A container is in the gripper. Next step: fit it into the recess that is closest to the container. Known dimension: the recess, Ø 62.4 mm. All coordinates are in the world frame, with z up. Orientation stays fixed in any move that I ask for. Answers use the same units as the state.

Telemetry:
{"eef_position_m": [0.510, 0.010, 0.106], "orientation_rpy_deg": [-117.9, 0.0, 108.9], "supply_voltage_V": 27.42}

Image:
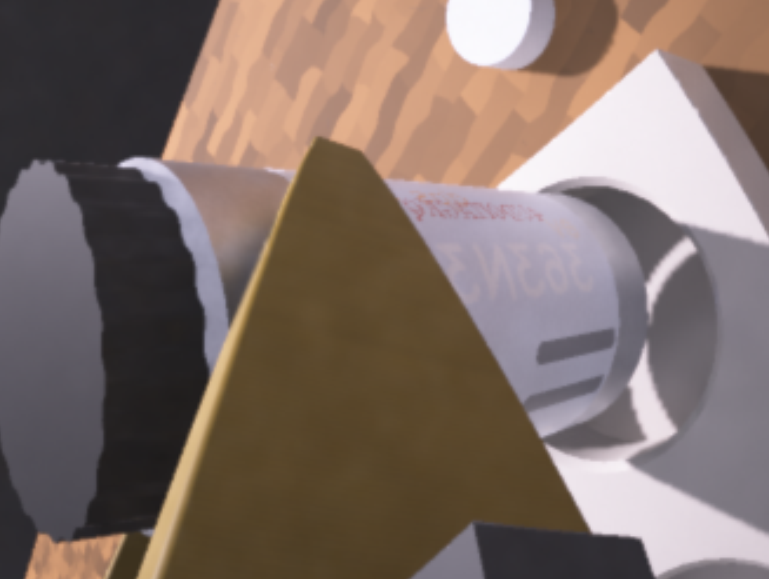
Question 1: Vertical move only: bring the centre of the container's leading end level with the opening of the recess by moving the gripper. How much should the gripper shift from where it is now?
[0.000, 0.000, -0.002]
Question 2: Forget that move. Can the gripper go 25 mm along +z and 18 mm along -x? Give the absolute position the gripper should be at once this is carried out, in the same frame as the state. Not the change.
[0.492, 0.010, 0.131]
